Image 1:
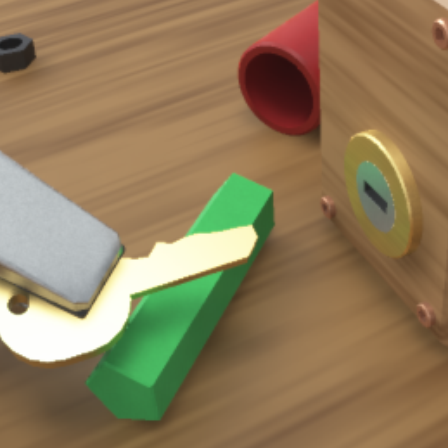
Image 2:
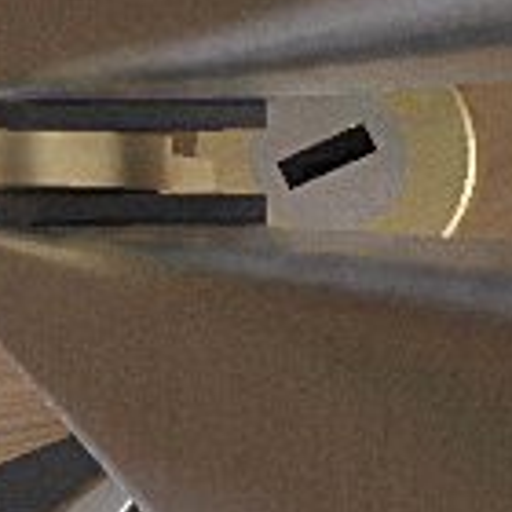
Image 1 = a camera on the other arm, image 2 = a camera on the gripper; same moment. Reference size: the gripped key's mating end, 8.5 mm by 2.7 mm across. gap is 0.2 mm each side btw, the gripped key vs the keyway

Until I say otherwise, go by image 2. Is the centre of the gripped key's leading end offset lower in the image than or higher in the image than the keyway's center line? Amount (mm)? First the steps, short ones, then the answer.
Leading end at (199, 176), keyway at (326, 156)
Gap along the axis ≈ 26.3 mm
Pushed straight in, it lands at (325, 174)
Its miss has a component of 17.7 px toward the bottom of the picture
Scale that way ≈ 10.58 px/mm
Offset = 17.7 / 10.58 = 1.7 mm
So: Lower, 1.7 mm
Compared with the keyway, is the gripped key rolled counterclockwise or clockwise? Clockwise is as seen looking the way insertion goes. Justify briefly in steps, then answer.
Across its leading end, its midline runs from (198, 191) to (199, 160)
Matched to the keyway, that would run from (205, 190) to (192, 162)
So it's rolled about 25° clockwise
So: Clockwise
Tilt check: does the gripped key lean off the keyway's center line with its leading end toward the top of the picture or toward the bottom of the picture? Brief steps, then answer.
Leading end at (199, 176)
30 mm back along its center line: (30, 165)
If it were straight, that would be at (20, 179)
The difference has a component of 13.5 px toward the top of the picture
At about 13.17 px/mm, that's 13.5 / 13.17 = 1.0 mm
Its rear end leans asin(1.0 / 30) = 2° that way, so its leading end points toward the bottom of the picture
So: Down
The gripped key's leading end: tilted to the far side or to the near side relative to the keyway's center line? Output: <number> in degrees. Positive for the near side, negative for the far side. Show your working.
Leading end at (199, 176)
30 mm back along its center line: (30, 165)
If it were straight, that would be at (20, 179)
The difference has a component of 10.3 px to the near side
At about 12.25 px/mm, that's 10.3 / 12.25 = 0.8 mm
Its rear end leans asin(0.8 / 30) = 2° that way, so its leading end points to the far side
So: -2
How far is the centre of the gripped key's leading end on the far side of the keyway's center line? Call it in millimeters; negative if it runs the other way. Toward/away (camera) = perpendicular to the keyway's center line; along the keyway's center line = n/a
+0.1
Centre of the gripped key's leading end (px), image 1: (253, 234)
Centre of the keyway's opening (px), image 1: (375, 196)
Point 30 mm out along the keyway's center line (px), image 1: (234, 244)
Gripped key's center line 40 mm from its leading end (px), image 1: (43, 301)
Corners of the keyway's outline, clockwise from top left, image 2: (276, 162), (363, 121), (377, 150), (289, 190)
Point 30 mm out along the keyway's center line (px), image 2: (179, 156)
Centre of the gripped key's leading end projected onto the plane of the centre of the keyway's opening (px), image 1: (377, 192)
